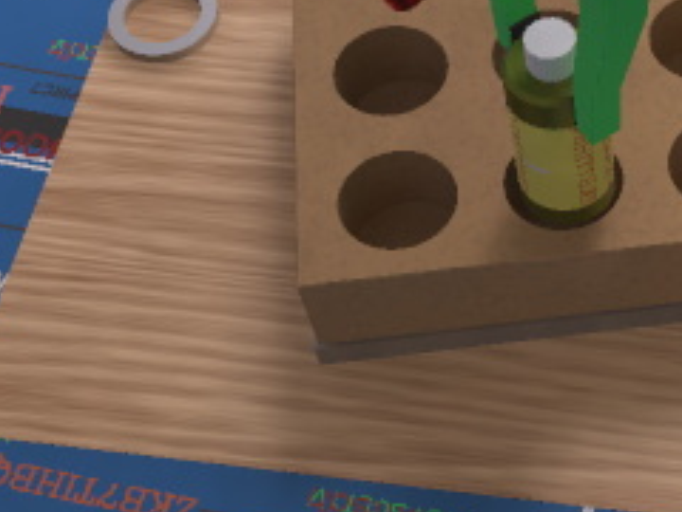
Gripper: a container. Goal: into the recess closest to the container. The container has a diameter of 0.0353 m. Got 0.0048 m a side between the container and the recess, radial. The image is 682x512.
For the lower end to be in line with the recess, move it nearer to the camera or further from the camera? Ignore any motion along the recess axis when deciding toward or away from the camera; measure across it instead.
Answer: further
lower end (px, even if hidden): (568, 187)
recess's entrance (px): (563, 180)
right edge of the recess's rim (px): (622, 173)
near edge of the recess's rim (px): (569, 229)
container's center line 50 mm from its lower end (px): (557, 104)
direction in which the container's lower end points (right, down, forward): [0.00, 0.51, 0.86]
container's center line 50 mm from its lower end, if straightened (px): (557, 104)
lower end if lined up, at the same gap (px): (563, 178)
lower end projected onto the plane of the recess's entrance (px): (568, 189)
